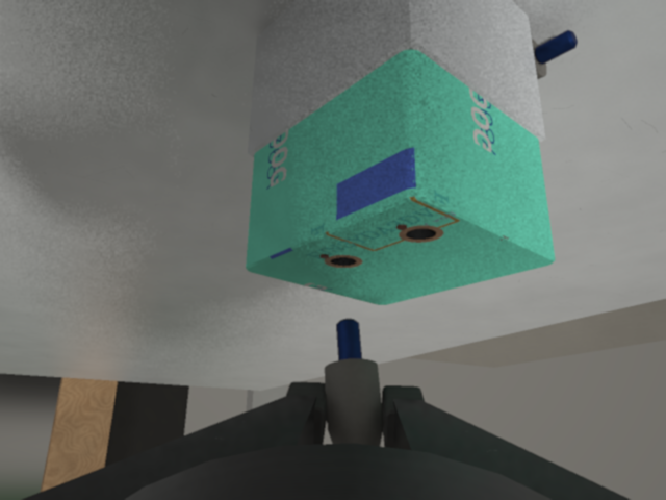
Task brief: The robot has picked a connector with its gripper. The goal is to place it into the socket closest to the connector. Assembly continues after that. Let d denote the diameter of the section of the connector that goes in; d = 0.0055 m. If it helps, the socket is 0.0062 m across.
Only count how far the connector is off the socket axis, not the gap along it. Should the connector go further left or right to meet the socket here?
left
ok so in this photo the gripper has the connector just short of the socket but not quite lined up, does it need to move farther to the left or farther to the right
farther to the left
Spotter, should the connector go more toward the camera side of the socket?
Yes
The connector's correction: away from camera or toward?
Toward the camera.
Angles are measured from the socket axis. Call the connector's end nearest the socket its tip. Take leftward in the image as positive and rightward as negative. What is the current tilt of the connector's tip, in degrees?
4°
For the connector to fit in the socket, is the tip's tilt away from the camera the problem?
Yes
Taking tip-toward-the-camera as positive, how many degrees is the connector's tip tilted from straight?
-9 degrees
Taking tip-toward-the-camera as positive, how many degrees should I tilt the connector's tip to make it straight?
9 degrees
